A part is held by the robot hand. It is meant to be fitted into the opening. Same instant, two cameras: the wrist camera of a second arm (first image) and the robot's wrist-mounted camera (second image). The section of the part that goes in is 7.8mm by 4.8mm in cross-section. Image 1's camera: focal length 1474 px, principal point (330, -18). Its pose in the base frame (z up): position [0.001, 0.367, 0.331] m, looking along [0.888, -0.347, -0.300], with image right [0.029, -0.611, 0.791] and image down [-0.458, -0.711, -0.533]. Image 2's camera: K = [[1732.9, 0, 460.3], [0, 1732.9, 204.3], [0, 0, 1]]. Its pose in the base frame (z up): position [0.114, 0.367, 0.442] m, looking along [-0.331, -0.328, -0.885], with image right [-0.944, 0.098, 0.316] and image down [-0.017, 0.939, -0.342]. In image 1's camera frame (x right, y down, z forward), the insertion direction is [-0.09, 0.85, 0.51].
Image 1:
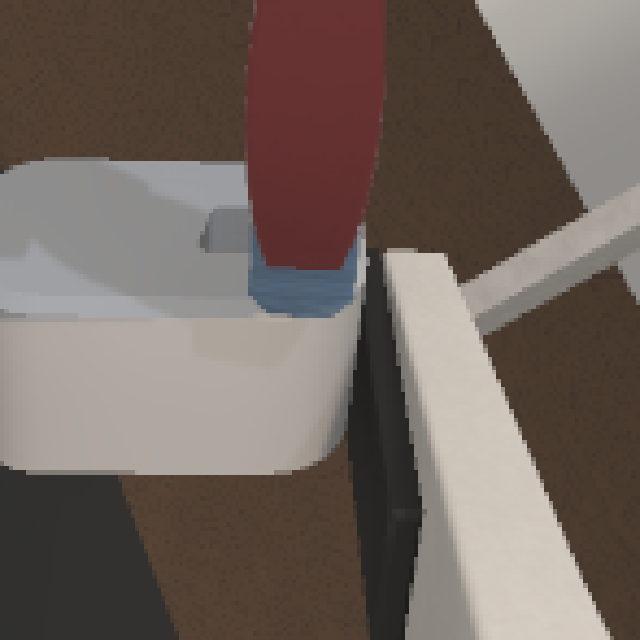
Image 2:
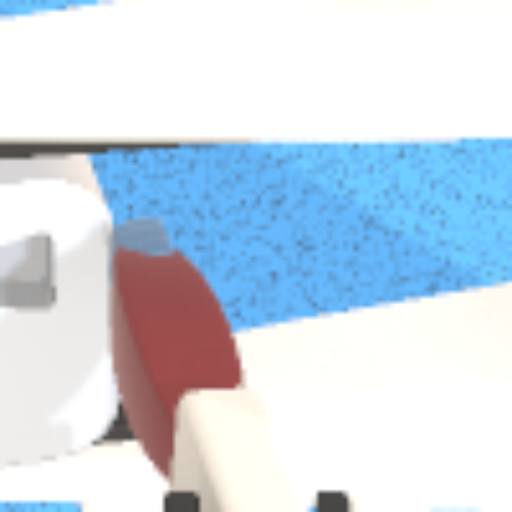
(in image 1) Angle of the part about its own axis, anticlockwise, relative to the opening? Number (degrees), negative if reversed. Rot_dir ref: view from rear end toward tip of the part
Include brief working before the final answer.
Across its tip, its midline runs from (268, 301) to (333, 304)
Matched to the opening, that would run from (268, 302) to (333, 302)
So it's rolled about 5° clockwise
So: -5
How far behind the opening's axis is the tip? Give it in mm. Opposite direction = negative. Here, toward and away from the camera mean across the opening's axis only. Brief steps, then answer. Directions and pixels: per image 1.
Image 1: tip at (300, 302), opening at (252, 229)
Image 2: tip at (129, 240), opening at (23, 274)
Let g be the gap along the axis, d the offset away from image 1's camera, and s the offset to the right in image 1
s ≈ 4.2 mm
In image 1 it looks -5.2 mm out along the axis: 0.76 g + 0.65 d - 0.01 s = -5.2
In image 2 it looks 10.4 mm across the axis (right is positive): -0.96 d + 0.27 s = 10.4
Solving: g = 1.5 mm, d = -9.7 mm
So: -9.7
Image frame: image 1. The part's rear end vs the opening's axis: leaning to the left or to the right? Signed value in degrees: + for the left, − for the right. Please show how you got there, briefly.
Tip at (300, 302)
20 mm back along its center line: (314, 84)
If it were straight, that would be at (322, 85)
The difference has a component of 8.0 px to the left
At about 14.65 px/mm, that's 8.0 / 14.65 = 0.5 mm
Its rear end leans asin(0.5 / 20) = 1° that way, so its tip points to the right
So: 1
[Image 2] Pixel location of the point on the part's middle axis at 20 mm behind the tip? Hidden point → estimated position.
(172, 355)
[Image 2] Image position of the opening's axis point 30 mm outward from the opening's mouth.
(74, 454)
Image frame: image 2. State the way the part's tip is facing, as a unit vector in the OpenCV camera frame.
[-0.34, -0.48, 0.81]
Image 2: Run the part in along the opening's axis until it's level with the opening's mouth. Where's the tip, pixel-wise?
(126, 233)
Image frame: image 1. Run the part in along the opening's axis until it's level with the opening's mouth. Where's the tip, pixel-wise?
(299, 317)
